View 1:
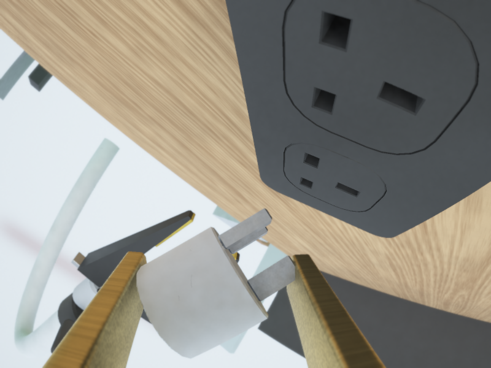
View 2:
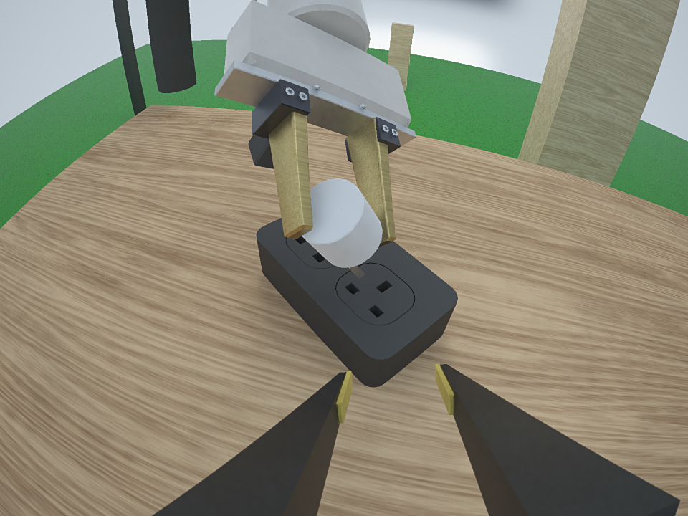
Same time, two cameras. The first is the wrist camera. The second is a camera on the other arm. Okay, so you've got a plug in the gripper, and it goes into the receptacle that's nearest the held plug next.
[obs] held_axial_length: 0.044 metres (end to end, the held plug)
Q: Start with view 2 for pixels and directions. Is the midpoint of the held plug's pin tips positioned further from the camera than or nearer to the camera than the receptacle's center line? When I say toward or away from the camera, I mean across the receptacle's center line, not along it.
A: Further

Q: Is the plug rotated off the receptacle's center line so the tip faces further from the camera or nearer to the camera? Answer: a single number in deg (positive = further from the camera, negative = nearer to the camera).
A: 22

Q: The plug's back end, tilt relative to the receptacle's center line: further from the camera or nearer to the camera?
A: Nearer

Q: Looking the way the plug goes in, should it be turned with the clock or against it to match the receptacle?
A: Against it

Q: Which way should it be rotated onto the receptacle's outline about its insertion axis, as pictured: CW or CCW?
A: CCW

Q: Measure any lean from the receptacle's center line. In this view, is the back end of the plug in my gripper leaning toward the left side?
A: Yes

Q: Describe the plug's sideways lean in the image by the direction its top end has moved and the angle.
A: Left, 22°
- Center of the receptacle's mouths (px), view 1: [330, 182]
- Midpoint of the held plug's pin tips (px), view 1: [282, 246]
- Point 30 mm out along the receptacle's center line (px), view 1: [299, 251]
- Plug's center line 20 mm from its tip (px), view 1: [229, 278]
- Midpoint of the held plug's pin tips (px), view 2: [360, 249]
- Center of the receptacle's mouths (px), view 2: [375, 292]
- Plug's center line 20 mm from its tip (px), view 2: [346, 232]
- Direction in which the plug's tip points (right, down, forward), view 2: [0.38, 0.41, 0.83]
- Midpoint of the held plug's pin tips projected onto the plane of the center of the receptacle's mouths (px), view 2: [356, 286]
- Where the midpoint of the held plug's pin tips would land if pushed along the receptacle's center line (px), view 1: [320, 165]

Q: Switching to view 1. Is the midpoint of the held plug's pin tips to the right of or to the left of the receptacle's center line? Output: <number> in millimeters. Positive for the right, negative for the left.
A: -6.1
